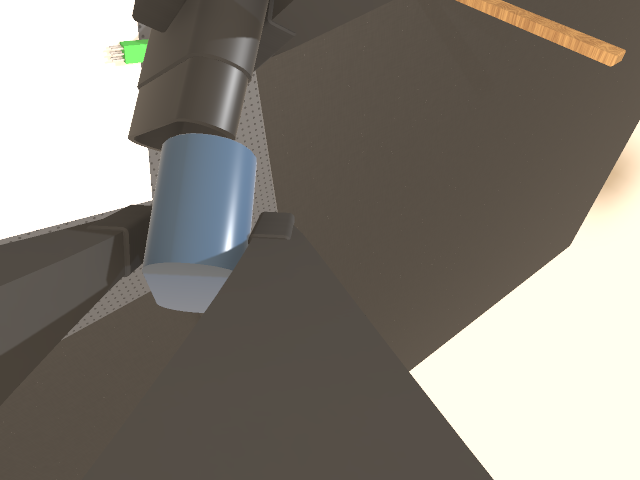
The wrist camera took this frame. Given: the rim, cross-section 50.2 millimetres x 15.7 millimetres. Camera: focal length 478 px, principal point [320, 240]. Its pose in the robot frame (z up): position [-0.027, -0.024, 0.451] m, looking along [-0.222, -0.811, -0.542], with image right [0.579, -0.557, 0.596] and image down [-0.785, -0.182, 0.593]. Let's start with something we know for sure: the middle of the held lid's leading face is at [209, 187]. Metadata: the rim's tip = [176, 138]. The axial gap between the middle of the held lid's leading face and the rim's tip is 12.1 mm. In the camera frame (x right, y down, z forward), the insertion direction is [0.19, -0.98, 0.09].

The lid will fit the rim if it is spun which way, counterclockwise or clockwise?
clockwise
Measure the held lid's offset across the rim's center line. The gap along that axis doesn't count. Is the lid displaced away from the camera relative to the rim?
No
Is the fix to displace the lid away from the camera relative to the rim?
Yes
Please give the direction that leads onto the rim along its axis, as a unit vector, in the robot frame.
[0.86, 0.00, -0.51]
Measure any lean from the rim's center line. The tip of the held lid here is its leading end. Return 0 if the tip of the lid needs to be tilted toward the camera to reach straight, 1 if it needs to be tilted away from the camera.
0
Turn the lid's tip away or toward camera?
toward
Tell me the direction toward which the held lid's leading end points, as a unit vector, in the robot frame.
[0.69, -0.11, -0.72]
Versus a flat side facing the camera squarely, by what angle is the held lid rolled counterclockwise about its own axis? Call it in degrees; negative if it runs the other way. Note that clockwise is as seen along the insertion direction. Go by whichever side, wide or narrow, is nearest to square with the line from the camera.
2
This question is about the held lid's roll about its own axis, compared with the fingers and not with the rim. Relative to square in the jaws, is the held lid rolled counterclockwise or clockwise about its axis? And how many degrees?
11° clockwise
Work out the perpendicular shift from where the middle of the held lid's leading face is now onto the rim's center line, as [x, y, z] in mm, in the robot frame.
[-6.0, 4.8, -10.2]
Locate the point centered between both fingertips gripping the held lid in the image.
[211, 229]
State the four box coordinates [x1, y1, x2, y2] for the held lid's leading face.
[161, 132, 256, 224]
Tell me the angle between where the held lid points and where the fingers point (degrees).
56
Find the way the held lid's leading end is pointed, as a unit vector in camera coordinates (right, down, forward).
[0.04, -0.94, 0.33]
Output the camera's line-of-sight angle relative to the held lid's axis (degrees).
66
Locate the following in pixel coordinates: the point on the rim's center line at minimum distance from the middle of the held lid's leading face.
[167, 181]
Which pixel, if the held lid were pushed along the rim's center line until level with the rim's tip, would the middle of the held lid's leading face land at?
[218, 144]
